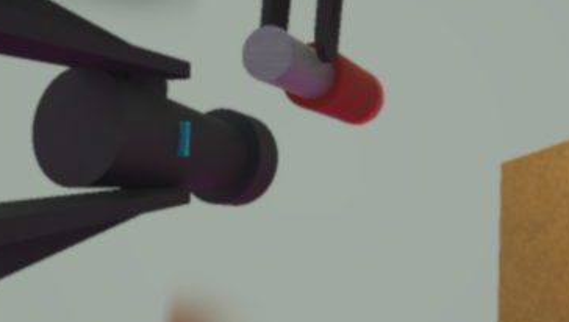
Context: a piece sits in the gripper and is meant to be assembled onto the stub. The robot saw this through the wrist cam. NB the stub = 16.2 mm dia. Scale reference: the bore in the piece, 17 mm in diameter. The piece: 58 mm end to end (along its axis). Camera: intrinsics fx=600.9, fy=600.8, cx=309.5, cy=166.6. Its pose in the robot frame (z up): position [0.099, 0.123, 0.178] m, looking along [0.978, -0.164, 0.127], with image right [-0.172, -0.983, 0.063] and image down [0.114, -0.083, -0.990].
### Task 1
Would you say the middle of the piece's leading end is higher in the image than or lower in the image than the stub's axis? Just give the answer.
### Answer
lower

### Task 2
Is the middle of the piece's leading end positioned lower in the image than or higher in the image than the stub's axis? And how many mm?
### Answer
31 mm lower

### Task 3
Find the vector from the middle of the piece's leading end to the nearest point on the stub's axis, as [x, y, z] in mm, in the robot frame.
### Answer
[-4.8, -1.4, 31.2]

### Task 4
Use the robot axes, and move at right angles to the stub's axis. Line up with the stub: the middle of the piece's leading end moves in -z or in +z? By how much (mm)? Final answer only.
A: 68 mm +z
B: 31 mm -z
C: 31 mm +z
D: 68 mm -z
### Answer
C

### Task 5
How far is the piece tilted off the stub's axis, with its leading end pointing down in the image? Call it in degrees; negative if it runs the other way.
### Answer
2.7

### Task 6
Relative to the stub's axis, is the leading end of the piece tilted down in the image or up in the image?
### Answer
down

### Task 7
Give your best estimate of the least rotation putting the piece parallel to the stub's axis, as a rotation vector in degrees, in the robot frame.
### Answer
[-2, -3, 4]

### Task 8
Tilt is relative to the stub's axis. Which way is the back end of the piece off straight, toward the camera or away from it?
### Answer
Away from the camera, by 5.3°.
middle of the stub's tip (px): (266, 53)
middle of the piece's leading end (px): (238, 160)
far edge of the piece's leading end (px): (202, 148)
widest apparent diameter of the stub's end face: 56 px
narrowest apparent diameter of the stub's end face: 50 px
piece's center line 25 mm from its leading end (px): (182, 148)
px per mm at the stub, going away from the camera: 3.1
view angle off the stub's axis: 27.7°
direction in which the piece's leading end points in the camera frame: [0.42, 0.10, 0.90]
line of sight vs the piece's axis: 32.5°
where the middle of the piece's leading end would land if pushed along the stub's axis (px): (252, 161)
